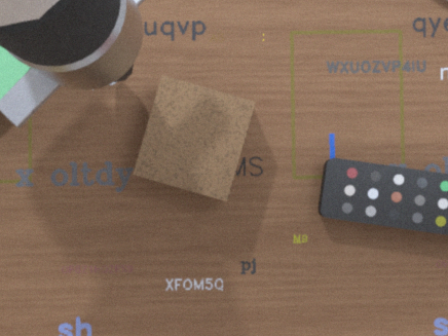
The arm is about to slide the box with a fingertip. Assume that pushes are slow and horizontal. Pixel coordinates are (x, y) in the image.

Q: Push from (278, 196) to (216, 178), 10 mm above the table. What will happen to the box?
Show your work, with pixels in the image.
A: In the image, it goes mostly left.
The center of mass is at (196, 140).
The push's line passes below the center of mass.
Pushing left, below the center of mass, turns it clockwise.
Answer: It slides, and turns clockwise by about 20° (seen from above).
